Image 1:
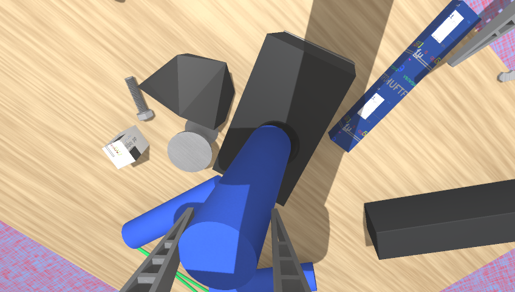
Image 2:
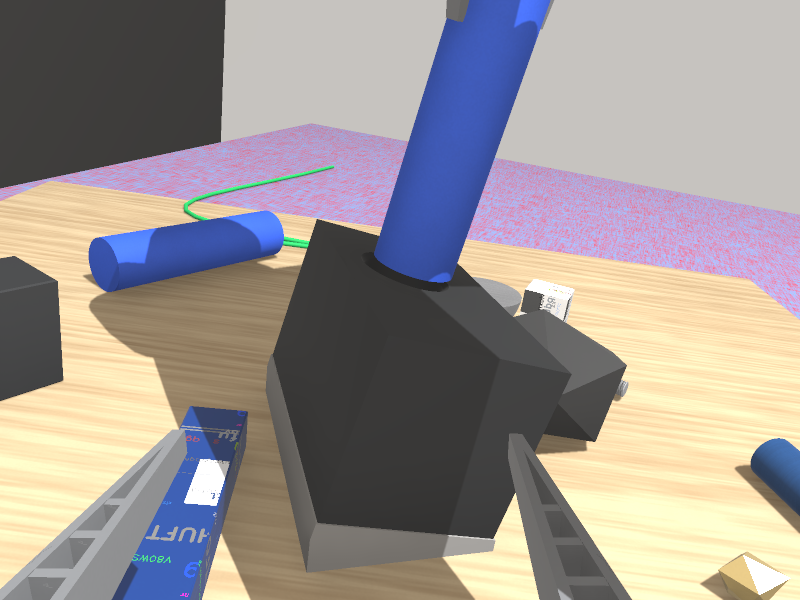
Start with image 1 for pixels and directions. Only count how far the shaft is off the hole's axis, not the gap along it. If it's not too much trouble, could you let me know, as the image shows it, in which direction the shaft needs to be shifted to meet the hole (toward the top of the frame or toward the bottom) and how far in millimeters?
Toward the top of the frame, 0.9 mm
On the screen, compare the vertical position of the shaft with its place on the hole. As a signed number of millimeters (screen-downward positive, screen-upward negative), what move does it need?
-0.9 mm
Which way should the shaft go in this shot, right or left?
It should go right.
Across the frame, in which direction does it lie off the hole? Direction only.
left
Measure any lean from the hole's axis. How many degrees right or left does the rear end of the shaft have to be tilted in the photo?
3.3° left.
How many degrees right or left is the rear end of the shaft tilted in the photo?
3.3° right.
